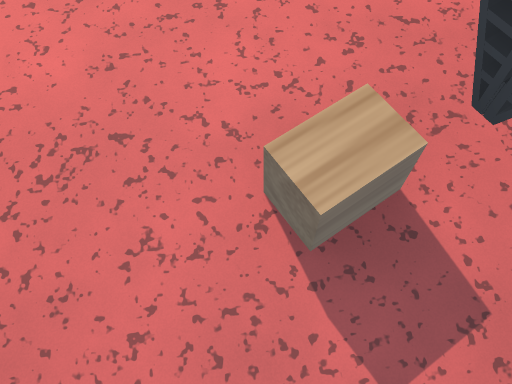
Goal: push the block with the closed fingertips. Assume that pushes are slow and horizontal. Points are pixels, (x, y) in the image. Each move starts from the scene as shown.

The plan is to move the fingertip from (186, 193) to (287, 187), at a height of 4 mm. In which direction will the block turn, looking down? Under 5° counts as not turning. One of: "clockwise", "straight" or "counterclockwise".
straight

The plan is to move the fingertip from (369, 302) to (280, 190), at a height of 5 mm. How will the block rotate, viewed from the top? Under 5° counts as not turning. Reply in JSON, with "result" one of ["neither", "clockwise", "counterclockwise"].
{"result": "clockwise"}

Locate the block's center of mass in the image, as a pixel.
(338, 169)
